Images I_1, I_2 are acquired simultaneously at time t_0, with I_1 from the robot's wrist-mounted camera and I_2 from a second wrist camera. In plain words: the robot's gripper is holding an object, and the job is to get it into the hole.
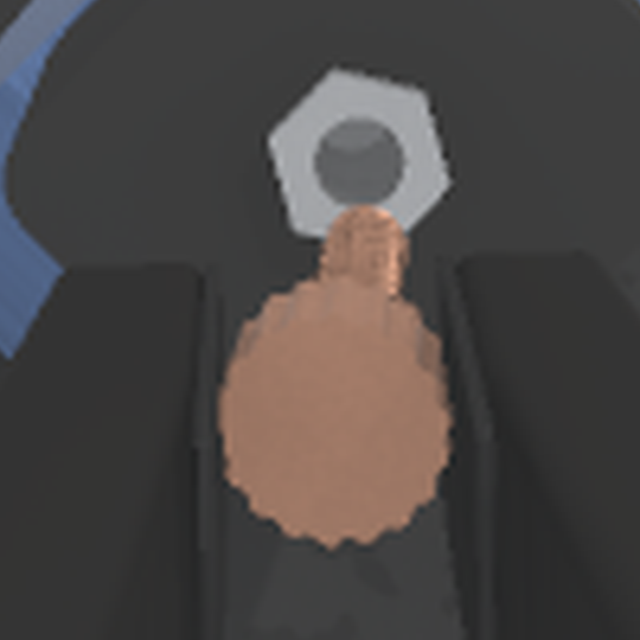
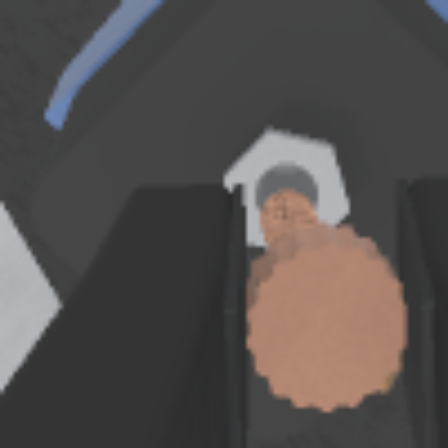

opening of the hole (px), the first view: (359, 163)
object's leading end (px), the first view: (366, 243)
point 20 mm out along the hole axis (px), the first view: (371, 243)
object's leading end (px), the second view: (287, 217)
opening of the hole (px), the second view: (286, 195)
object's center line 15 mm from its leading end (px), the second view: (306, 267)
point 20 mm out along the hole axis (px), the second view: (287, 270)
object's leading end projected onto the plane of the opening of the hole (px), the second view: (286, 174)
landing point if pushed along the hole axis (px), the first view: (360, 193)
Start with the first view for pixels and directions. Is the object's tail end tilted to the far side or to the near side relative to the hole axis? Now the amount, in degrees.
far side, 3°
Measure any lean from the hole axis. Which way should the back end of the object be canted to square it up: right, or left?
It should be canted right.
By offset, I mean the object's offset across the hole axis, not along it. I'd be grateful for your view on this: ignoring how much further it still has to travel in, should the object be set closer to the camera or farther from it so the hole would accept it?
closer
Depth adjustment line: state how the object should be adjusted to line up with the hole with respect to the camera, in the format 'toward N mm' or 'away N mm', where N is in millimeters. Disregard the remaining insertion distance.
toward 2.4 mm
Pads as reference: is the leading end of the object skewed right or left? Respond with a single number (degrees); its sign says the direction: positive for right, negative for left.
7
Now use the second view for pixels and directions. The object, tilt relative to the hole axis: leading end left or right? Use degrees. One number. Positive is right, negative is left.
-7
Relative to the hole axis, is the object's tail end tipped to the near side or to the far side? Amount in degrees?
near side, 4°
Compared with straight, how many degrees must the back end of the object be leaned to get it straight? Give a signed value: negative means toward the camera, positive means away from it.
+4°
